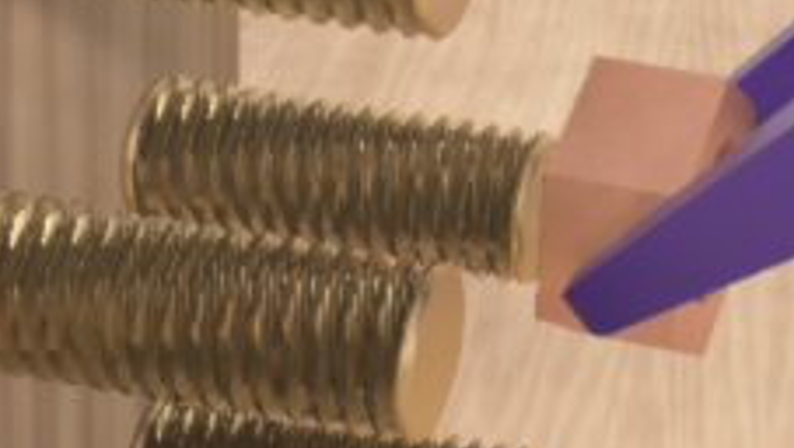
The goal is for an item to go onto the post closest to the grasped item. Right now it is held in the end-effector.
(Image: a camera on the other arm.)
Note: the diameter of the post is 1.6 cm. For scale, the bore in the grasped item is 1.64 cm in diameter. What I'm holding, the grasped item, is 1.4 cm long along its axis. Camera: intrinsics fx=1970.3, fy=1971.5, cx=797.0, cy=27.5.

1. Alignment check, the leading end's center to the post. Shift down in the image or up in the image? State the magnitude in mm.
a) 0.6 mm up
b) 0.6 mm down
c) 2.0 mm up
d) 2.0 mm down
d
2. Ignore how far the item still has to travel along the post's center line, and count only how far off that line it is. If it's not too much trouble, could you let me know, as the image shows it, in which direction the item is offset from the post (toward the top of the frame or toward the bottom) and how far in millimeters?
Toward the top of the frame, 2.0 mm
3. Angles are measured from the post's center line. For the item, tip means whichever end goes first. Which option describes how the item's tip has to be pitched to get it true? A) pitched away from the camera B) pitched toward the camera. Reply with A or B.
B
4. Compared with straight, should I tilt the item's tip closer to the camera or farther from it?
Closer to the camera.
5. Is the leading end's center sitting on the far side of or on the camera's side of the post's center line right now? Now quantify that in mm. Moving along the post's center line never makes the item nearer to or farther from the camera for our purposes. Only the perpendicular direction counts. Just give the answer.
Camera's side, 3.6 mm
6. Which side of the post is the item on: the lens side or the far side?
the lens side
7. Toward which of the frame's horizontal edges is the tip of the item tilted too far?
Toward the top edge
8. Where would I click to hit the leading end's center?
(583, 196)
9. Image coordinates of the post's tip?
(543, 210)
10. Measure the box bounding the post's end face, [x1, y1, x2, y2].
[522, 139, 563, 282]
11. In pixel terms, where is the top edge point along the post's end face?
(555, 139)
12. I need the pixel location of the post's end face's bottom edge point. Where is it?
(531, 282)
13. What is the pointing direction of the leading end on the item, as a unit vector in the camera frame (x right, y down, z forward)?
[-0.97, -0.16, 0.19]
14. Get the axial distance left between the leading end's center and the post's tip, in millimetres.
4.6 mm
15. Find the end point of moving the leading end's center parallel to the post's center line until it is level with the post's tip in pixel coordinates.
(538, 189)
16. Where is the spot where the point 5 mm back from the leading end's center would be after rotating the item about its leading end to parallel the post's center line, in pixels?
(633, 204)
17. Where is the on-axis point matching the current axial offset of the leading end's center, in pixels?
(588, 217)
